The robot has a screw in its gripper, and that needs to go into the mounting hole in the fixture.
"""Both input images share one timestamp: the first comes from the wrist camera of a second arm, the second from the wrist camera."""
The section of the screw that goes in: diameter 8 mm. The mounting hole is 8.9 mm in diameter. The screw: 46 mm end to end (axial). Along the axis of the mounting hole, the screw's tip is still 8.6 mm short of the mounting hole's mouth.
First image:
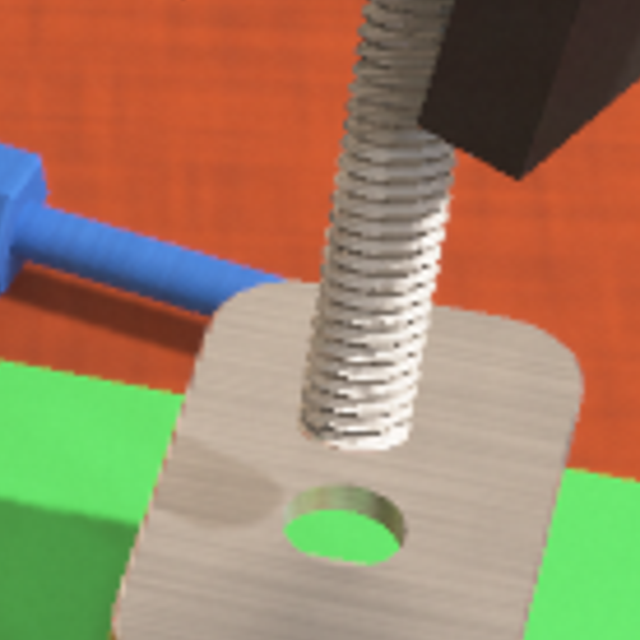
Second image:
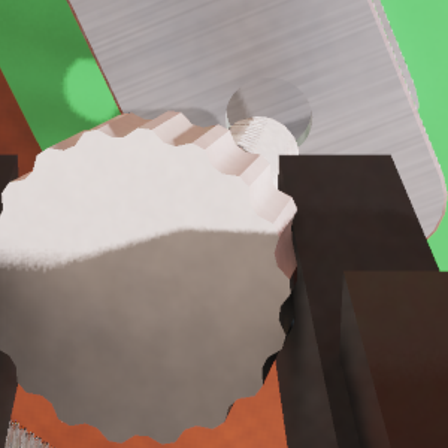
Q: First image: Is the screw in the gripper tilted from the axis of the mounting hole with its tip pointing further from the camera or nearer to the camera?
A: Nearer

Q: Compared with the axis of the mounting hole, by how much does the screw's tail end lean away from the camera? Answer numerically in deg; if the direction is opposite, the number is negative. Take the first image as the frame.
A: +16

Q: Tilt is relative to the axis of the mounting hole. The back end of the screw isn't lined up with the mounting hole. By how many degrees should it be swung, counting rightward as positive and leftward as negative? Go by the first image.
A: +3°

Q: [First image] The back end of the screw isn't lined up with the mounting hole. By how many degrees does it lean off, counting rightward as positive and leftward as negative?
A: -3°
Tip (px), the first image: [351, 430]
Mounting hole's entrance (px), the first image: [344, 525]
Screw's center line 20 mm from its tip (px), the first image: [398, 154]
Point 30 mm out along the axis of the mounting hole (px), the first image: [422, 179]
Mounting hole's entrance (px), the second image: [268, 118]
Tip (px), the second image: [259, 156]
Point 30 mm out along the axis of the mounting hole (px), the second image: [267, 257]
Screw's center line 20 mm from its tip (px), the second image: [217, 199]
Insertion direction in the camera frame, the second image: [0.08, -0.30, 0.95]
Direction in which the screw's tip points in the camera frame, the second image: [0.24, -0.08, 0.97]
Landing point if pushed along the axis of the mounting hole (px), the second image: [260, 122]
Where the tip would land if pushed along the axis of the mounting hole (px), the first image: [330, 523]

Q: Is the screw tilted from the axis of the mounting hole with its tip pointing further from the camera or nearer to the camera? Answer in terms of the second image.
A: Further

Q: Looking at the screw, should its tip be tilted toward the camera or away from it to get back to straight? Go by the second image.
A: toward
